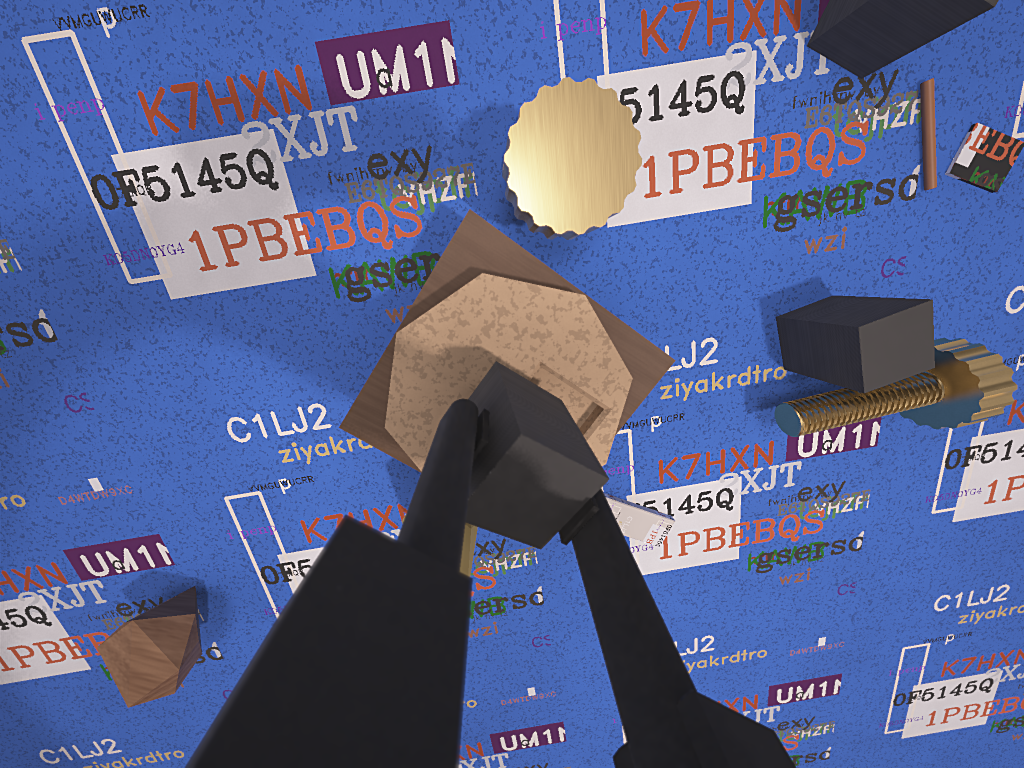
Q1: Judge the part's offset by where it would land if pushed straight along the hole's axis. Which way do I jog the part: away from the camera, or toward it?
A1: away
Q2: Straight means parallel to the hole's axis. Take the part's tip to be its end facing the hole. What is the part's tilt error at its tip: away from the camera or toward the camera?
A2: The tip is off by 13° toward the camera.
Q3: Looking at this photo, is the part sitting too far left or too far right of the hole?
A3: It's sitting too far left.
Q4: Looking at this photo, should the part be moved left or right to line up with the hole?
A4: It should be moved right.
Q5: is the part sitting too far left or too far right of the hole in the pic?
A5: too far left
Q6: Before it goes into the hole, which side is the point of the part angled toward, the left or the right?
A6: It's angled toward the left.
